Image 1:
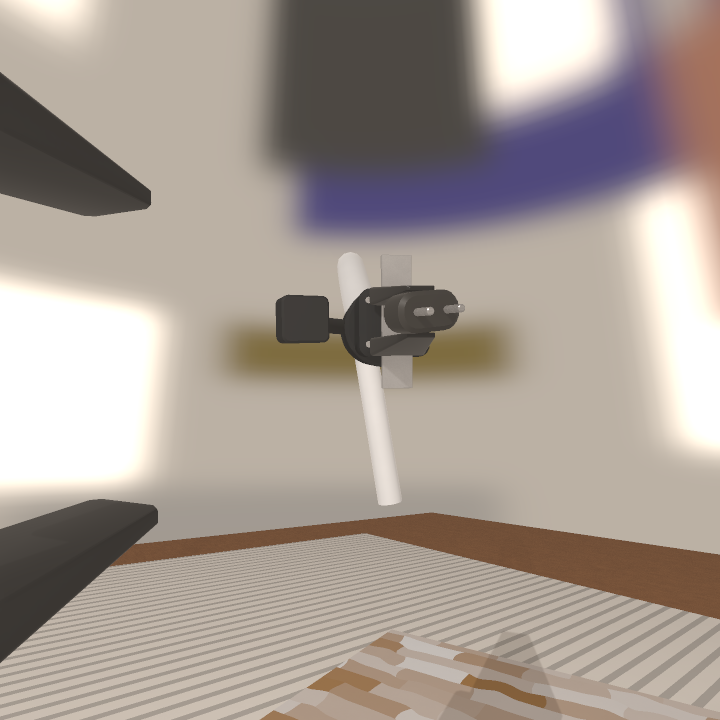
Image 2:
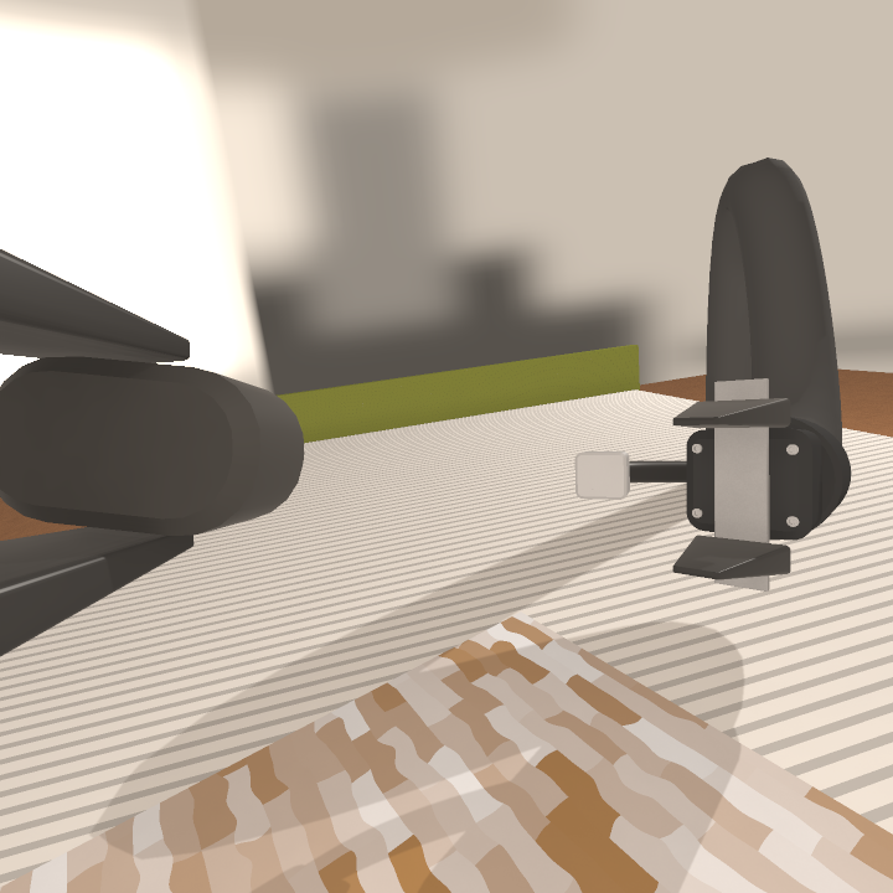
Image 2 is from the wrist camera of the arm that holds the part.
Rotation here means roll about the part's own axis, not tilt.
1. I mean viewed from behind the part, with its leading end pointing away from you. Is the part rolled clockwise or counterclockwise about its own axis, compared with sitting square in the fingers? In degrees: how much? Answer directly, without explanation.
6° clockwise
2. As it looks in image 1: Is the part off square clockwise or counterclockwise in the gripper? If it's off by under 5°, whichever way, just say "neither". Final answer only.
counterclockwise
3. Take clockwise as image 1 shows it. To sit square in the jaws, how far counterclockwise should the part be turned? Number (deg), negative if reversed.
-6
